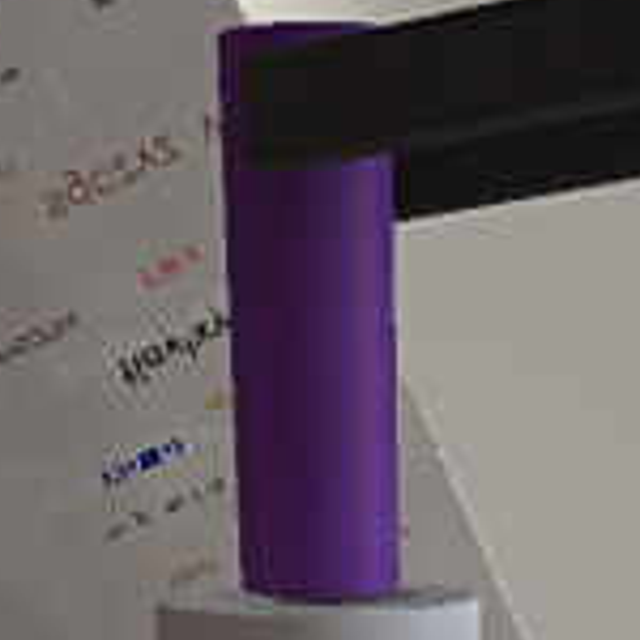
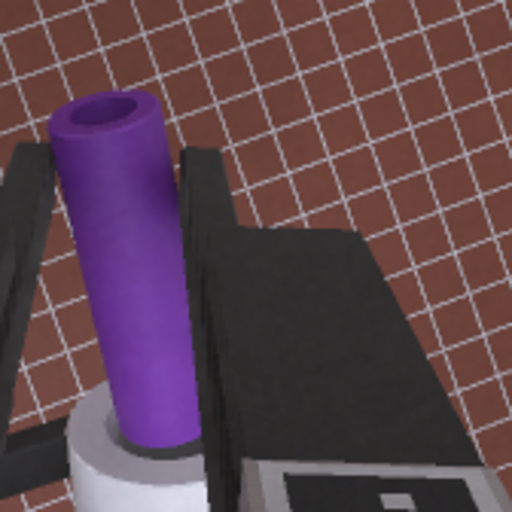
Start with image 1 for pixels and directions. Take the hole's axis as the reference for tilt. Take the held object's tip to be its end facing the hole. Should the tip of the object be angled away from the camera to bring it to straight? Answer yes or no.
no

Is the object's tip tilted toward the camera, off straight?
No.

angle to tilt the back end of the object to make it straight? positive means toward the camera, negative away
-6.5°
